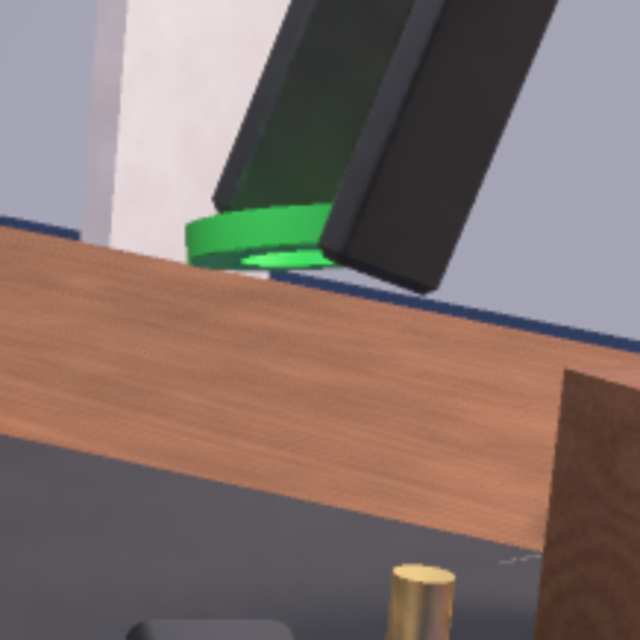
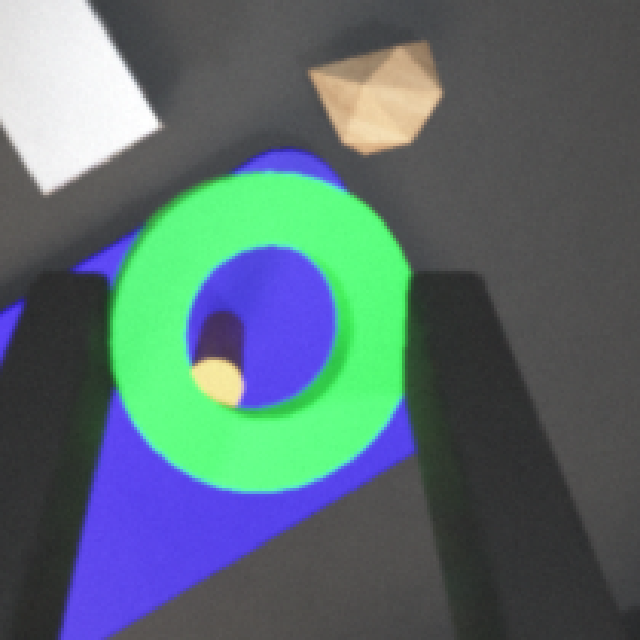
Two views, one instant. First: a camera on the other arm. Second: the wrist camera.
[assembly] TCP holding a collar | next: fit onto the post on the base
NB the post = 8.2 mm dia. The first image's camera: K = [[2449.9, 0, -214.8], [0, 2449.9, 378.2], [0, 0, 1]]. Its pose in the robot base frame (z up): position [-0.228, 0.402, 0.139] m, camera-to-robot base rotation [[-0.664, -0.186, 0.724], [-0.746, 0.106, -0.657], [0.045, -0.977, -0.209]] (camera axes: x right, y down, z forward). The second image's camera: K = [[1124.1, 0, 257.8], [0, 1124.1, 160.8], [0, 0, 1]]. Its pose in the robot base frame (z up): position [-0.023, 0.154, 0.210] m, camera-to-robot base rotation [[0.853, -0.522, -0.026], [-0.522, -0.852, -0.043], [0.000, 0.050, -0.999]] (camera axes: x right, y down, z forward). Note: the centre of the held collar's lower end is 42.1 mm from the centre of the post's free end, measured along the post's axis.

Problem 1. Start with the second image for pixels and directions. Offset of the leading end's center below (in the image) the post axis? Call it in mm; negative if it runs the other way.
-18
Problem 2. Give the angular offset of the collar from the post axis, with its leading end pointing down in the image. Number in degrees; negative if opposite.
+1
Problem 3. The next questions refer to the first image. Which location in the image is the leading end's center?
[311, 257]
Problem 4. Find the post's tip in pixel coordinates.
[424, 573]
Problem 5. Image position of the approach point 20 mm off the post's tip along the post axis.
[438, 430]
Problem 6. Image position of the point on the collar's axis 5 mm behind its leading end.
[310, 220]
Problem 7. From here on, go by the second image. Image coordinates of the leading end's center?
[257, 324]
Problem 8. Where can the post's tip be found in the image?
[214, 387]
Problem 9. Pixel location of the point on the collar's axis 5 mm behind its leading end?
[270, 332]
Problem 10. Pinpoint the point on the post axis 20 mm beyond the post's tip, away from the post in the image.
[208, 426]
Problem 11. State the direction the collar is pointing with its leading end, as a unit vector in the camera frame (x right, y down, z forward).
[-0.28, -0.03, 0.96]
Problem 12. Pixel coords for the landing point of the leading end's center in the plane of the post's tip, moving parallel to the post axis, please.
[257, 267]
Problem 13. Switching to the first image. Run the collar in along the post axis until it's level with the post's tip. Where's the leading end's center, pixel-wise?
[284, 561]
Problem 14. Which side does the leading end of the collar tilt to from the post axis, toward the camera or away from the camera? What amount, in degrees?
14° toward
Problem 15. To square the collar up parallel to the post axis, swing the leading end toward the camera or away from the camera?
away
